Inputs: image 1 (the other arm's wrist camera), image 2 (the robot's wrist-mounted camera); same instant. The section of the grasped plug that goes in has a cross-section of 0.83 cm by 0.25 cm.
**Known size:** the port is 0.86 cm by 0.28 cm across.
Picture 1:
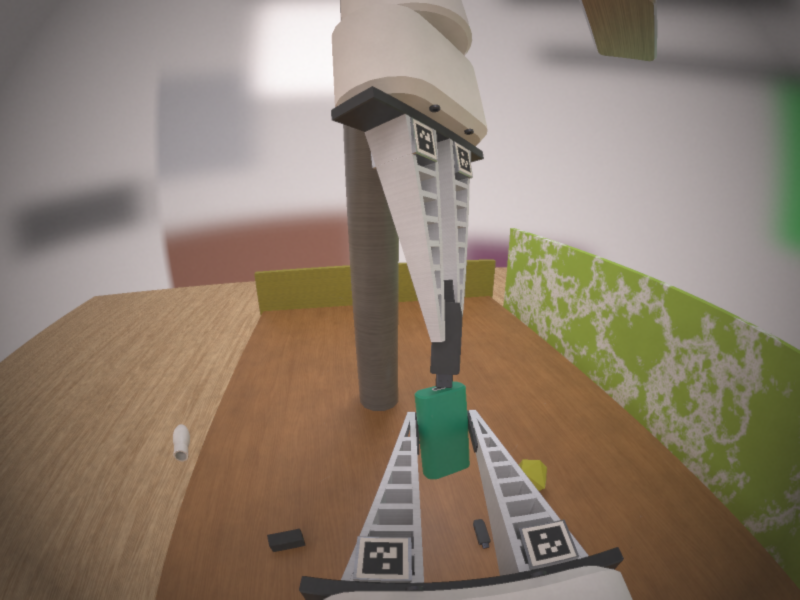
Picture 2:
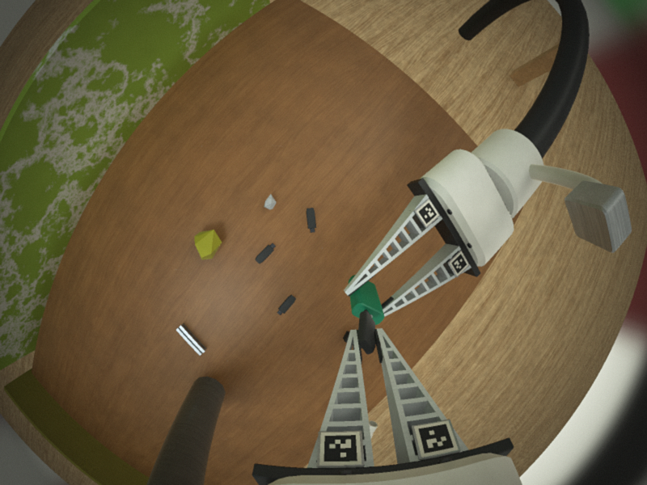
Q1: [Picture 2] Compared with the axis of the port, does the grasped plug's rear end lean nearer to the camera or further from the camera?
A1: Nearer

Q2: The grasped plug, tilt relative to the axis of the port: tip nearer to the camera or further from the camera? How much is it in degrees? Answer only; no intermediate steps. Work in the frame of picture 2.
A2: Further, 6 deg

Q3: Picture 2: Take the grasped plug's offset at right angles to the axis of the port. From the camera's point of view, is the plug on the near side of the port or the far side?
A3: The near side.

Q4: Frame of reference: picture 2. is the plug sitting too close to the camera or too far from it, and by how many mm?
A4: too close to the camera, 1.7 mm

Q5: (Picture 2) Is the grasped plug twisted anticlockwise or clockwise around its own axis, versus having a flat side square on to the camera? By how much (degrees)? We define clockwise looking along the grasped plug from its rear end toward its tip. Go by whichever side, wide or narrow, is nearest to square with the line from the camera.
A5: Anticlockwise, 31 deg

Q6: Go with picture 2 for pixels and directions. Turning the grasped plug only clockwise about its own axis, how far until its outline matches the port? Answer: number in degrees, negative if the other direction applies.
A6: -26

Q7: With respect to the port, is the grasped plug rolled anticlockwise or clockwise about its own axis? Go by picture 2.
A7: Clockwise

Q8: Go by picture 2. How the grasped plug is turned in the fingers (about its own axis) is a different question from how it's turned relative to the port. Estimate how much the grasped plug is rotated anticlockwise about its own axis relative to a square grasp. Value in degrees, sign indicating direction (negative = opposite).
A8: 31

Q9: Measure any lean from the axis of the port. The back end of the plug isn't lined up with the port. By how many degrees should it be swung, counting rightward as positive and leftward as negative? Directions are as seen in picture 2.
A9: +7°

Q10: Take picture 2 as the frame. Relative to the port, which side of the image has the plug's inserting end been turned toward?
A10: Right
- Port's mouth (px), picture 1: [441, 387]
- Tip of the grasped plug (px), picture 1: [443, 387]
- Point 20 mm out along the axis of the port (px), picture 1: [437, 348]
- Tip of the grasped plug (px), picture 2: [367, 313]
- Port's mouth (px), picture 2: [366, 315]
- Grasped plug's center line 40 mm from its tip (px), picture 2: [366, 346]
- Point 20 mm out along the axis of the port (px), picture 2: [369, 332]
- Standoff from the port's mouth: 0.7 mm
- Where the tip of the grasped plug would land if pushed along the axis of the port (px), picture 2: [367, 313]
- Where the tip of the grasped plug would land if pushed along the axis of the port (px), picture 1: [443, 388]

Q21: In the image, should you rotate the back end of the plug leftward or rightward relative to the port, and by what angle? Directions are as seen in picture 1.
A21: Leftward, 8°

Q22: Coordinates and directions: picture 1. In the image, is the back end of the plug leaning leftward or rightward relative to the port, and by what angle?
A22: Rightward, 8°

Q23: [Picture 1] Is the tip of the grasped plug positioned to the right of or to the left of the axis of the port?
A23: Right

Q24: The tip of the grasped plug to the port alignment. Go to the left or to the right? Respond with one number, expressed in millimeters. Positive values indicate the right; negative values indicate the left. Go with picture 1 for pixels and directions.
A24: -1.2
